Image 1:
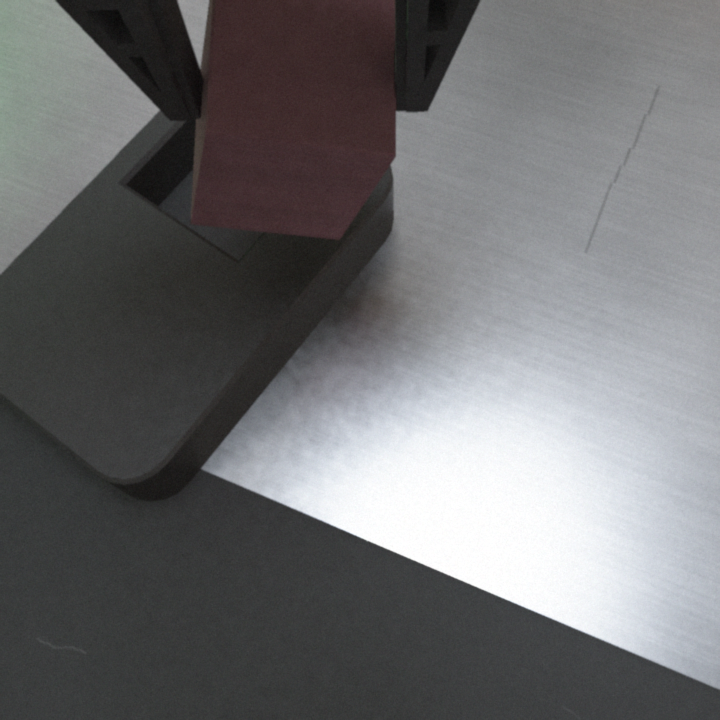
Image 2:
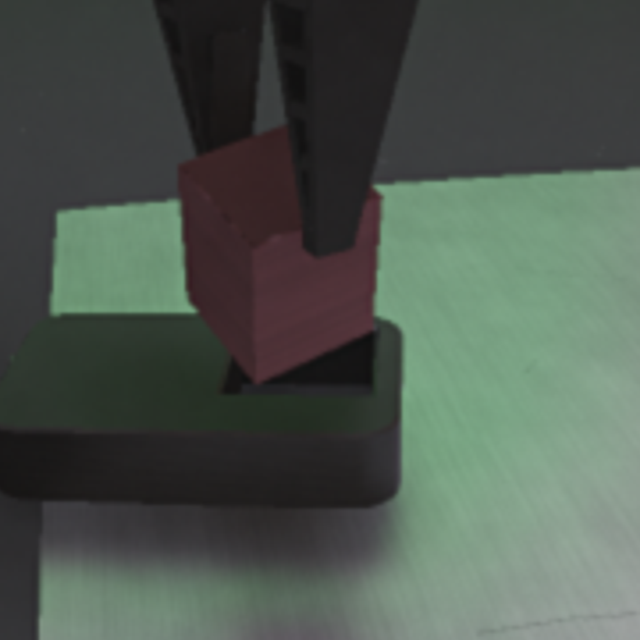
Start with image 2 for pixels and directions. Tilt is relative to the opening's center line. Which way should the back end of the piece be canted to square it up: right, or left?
It should be canted left.
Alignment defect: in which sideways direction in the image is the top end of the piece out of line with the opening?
Right
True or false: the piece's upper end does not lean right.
false
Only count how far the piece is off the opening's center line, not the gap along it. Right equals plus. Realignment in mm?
4.9 mm
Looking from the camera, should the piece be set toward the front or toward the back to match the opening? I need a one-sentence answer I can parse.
It should be set toward the back.
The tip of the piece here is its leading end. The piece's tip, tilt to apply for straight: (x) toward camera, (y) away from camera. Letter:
x
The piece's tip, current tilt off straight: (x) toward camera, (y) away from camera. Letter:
y
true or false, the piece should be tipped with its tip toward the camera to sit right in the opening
true
